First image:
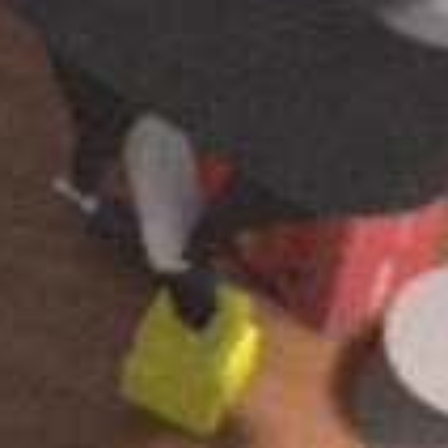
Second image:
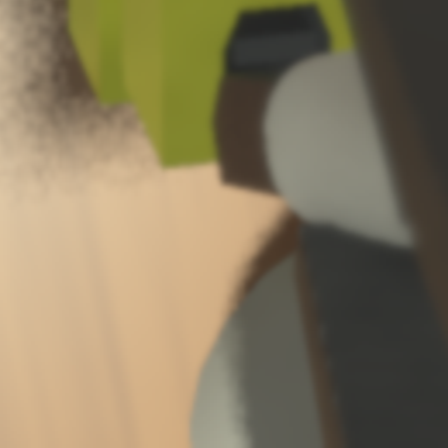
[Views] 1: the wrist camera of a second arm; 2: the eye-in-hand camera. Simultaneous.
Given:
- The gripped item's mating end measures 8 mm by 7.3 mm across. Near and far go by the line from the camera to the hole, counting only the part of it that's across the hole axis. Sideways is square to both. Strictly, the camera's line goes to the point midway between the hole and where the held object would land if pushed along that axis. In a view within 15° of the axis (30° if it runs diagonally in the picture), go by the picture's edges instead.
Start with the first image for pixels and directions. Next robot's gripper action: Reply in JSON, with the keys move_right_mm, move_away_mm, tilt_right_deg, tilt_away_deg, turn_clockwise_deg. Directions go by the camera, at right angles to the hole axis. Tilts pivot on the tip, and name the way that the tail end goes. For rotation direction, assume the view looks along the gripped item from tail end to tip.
{"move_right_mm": 0.3, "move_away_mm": 3.8, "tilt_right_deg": 17, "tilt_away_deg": -24, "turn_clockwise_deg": -1}
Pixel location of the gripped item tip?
(194, 306)
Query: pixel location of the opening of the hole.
(195, 311)
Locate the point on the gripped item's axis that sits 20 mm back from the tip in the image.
(173, 221)
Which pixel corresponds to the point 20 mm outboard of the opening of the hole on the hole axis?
(201, 253)
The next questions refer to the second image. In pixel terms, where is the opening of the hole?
(277, 53)
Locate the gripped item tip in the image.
(259, 122)
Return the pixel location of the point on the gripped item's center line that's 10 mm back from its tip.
(332, 132)
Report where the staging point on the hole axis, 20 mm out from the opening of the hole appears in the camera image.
(372, 207)
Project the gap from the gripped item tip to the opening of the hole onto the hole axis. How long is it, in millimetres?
6.9 mm
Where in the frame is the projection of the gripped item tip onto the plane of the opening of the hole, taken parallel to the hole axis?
(231, 73)
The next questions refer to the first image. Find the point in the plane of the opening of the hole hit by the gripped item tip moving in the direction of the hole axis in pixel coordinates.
(192, 326)
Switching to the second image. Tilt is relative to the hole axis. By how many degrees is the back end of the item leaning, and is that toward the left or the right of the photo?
24°, toward the right.
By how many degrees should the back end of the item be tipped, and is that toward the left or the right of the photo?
24°, toward the left.
